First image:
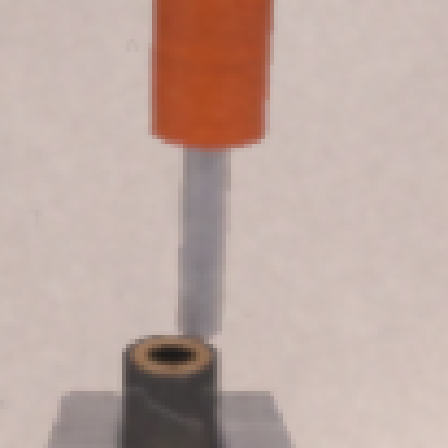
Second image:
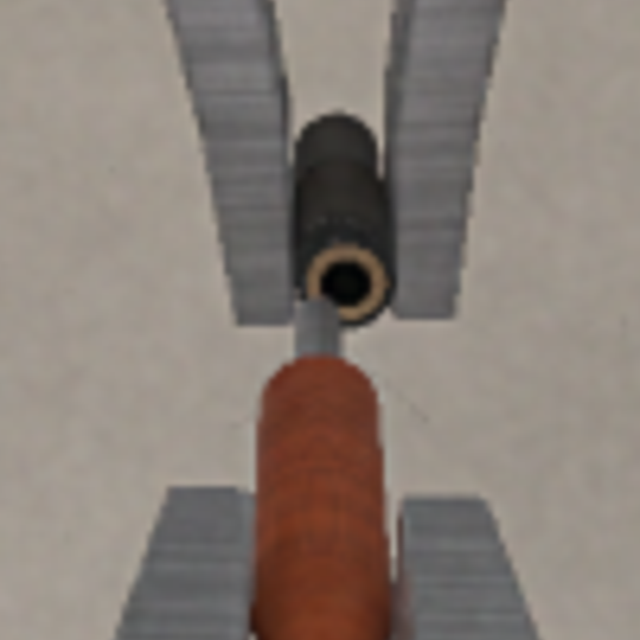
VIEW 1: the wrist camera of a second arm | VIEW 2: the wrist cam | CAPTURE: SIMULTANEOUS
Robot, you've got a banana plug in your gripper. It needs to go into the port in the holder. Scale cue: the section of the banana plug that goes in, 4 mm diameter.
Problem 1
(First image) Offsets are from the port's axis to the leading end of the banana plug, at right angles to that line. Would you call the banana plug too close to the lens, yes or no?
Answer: No

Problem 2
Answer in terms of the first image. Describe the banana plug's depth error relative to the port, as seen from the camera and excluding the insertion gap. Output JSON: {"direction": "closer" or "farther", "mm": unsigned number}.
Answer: {"direction": "farther", "mm": 2.6}

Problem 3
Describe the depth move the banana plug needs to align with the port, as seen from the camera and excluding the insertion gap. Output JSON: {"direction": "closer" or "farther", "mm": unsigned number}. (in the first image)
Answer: {"direction": "closer", "mm": 2.6}

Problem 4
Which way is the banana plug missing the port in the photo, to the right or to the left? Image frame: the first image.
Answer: It's missing it to the right.
